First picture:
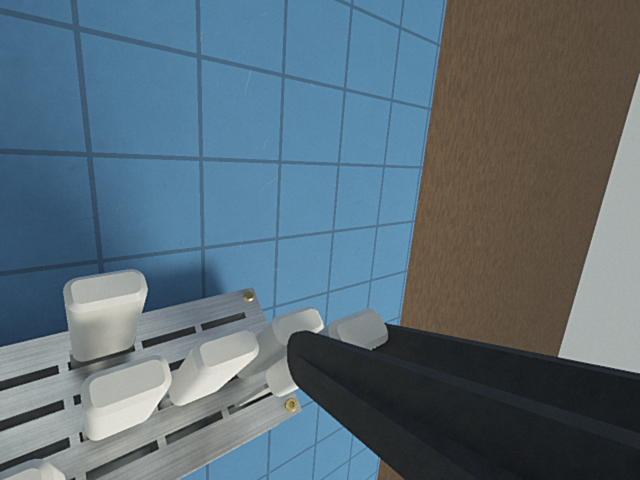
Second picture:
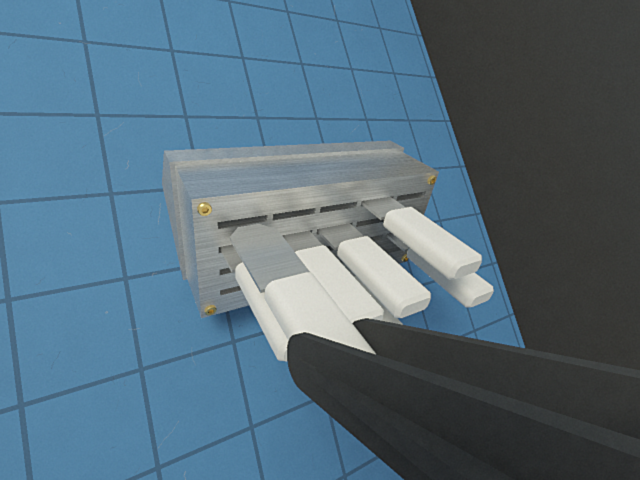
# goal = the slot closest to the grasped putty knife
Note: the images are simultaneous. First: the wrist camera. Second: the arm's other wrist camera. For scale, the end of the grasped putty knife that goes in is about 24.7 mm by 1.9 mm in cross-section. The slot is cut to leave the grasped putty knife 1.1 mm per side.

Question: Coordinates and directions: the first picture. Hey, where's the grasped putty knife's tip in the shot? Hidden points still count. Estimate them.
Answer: (252, 398)

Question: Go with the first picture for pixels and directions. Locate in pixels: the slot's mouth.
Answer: (251, 400)

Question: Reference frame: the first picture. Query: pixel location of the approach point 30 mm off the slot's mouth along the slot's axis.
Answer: (272, 387)

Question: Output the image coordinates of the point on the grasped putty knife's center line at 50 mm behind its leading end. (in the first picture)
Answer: (290, 374)

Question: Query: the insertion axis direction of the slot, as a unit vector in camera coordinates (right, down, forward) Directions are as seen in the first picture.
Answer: [-0.47, 0.53, 0.70]

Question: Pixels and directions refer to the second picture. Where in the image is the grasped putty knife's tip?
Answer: (248, 226)

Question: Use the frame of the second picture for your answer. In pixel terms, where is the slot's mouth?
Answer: (243, 221)

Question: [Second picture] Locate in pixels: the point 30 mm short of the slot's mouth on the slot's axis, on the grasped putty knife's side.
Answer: (264, 253)

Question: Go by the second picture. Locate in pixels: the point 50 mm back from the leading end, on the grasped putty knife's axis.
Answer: (289, 286)

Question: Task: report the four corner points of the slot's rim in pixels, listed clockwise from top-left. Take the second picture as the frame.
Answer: (217, 222), (267, 214), (267, 221), (217, 229)

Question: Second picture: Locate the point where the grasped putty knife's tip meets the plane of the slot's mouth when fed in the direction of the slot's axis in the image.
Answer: (245, 222)

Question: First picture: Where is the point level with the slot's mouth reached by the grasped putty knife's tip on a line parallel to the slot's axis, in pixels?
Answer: (249, 400)

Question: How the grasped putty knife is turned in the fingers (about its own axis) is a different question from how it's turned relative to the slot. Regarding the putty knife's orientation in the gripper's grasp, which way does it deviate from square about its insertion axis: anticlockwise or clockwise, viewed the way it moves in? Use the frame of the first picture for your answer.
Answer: Anticlockwise

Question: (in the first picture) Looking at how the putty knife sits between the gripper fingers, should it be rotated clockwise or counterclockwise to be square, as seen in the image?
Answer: Clockwise

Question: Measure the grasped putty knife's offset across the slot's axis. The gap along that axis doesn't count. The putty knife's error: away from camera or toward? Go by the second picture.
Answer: Away from the camera.
